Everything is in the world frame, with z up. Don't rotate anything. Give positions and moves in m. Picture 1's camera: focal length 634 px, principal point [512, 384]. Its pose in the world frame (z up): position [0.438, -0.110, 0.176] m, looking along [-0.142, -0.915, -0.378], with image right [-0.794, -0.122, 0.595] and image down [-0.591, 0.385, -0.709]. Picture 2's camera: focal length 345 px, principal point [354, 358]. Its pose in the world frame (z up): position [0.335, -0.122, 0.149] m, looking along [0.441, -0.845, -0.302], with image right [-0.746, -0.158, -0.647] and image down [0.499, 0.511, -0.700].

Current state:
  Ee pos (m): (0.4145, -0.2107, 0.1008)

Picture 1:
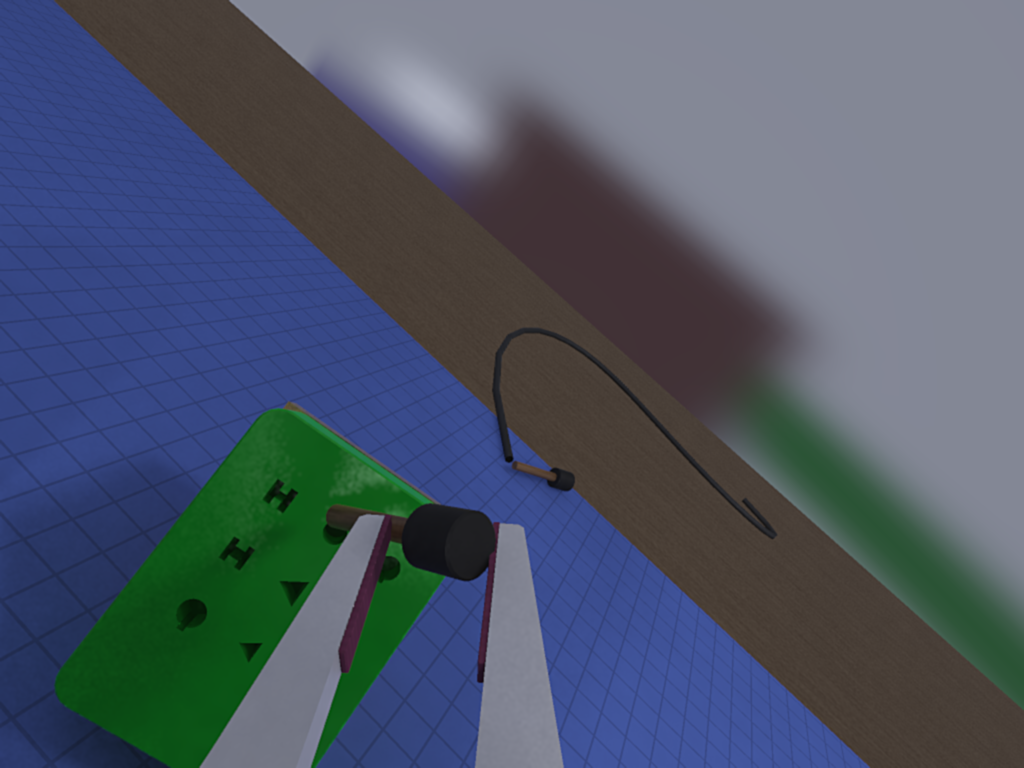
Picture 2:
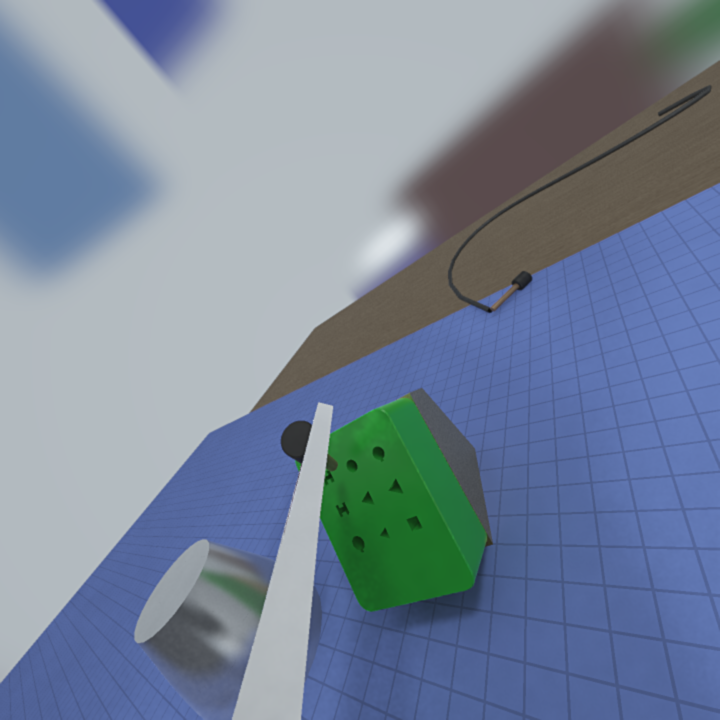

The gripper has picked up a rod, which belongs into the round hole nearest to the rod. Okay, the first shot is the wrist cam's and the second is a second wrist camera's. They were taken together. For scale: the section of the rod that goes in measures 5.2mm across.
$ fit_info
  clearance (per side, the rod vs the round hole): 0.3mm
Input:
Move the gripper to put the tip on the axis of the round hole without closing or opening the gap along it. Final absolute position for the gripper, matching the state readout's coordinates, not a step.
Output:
(0.4119, -0.2082, 0.0970)
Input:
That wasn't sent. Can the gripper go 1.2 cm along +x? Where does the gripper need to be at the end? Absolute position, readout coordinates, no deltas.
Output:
(0.4265, -0.2107, 0.1008)
